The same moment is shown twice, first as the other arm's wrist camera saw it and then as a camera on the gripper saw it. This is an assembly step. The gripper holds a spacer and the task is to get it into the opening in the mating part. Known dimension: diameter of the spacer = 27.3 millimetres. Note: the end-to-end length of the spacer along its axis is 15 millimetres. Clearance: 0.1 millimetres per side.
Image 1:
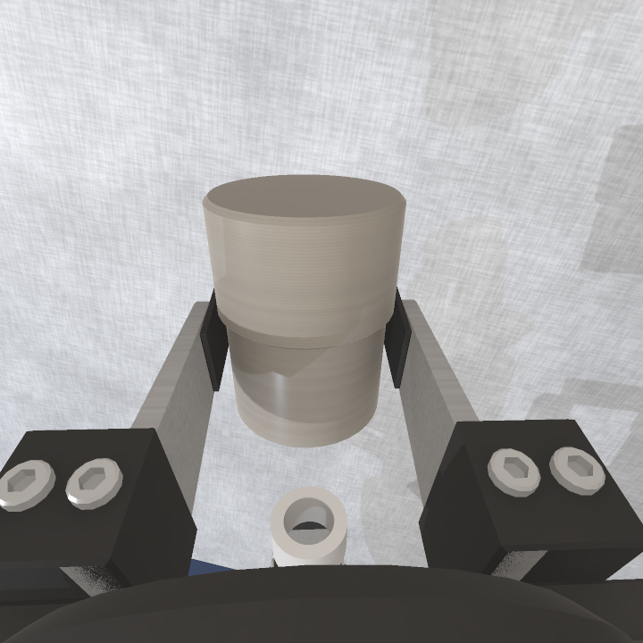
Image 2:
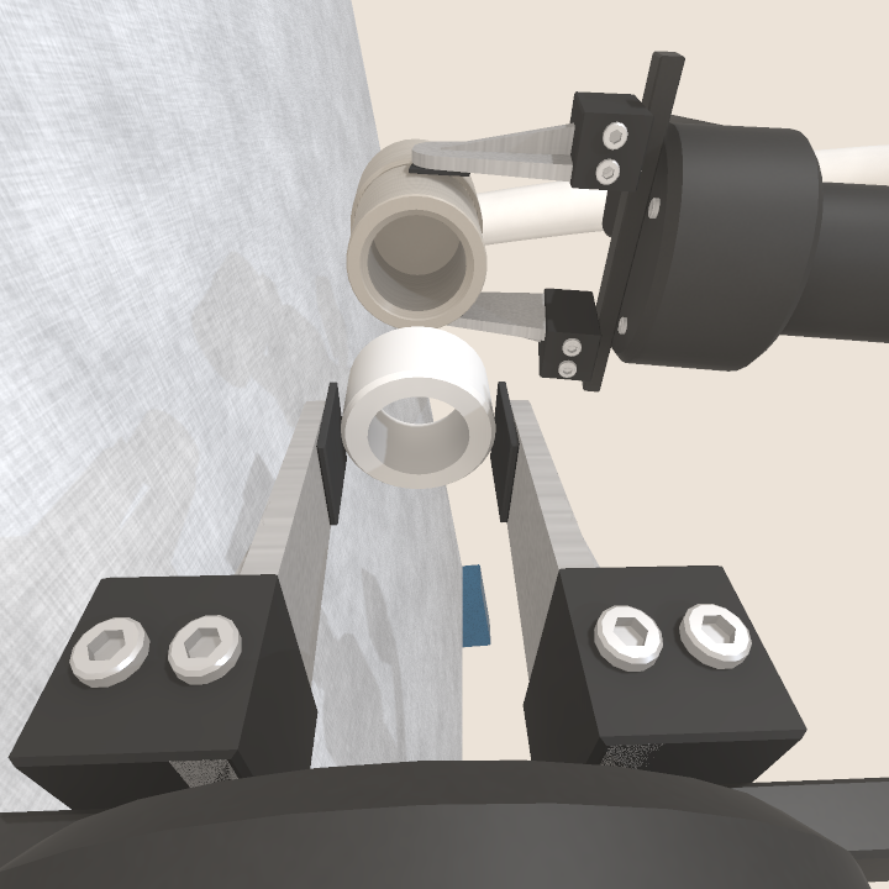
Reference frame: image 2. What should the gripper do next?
It's lined up and straight, so slide it straight in.
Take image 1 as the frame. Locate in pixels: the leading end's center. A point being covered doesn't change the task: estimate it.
(308, 519)
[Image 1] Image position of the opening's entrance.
(307, 394)
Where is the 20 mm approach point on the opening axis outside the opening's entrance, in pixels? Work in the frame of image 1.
(308, 444)
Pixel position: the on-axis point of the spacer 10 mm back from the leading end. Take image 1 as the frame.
(309, 536)
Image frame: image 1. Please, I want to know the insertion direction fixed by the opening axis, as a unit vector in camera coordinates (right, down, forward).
[0.01, -0.86, -0.50]
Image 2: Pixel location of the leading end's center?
(418, 388)
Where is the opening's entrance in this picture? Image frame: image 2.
(417, 268)
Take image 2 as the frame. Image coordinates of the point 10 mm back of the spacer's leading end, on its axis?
(418, 420)
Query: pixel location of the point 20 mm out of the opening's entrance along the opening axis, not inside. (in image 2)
(417, 301)
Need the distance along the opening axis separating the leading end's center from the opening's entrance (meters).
0.0574 m
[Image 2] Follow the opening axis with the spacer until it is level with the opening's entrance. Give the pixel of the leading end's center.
(417, 268)
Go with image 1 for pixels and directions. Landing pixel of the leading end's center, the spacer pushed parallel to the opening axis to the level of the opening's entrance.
(307, 394)
